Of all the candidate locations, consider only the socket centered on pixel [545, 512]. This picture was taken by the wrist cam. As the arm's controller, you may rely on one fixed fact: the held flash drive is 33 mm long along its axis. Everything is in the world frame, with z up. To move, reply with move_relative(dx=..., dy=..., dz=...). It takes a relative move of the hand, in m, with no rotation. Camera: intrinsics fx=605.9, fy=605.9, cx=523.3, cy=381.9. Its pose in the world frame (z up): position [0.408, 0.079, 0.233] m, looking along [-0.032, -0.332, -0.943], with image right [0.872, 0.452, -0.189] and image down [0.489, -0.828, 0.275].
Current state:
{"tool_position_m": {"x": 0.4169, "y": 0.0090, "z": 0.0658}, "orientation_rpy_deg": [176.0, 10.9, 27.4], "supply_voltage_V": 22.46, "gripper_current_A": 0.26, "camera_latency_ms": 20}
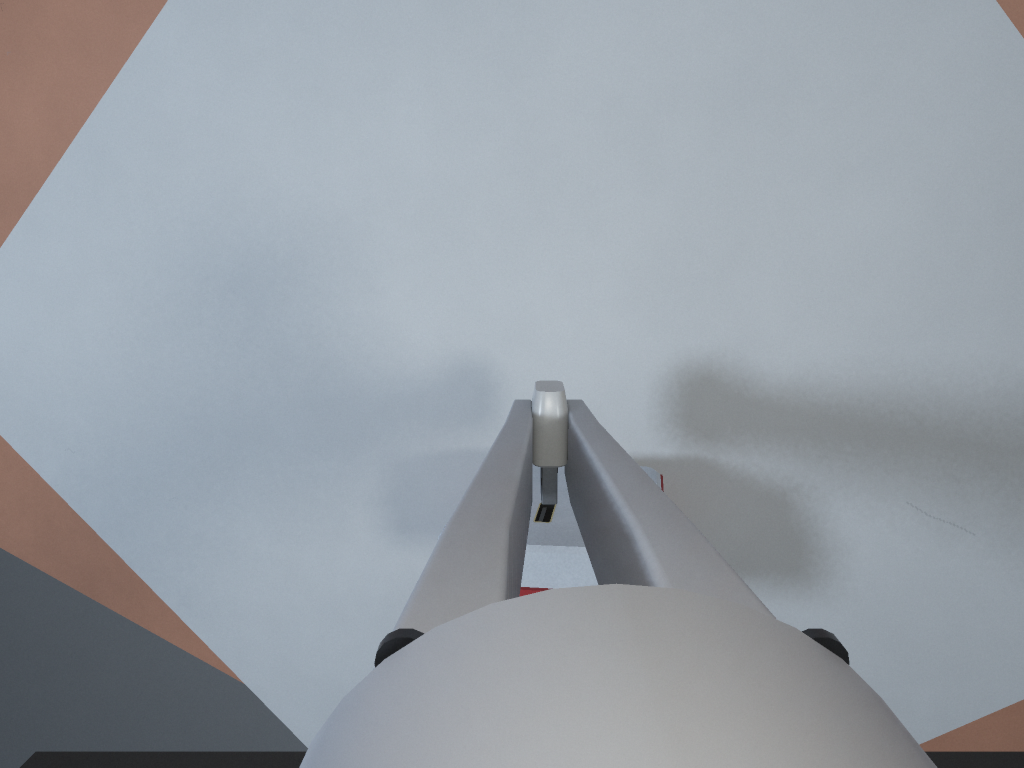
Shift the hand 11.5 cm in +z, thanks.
move_relative(dx=0.0000, dy=0.0000, dz=0.1150)
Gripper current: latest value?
0.26 A
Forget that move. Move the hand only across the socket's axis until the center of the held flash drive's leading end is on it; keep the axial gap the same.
move_relative(dx=-0.0034, dy=-0.0021, dz=-0.0140)
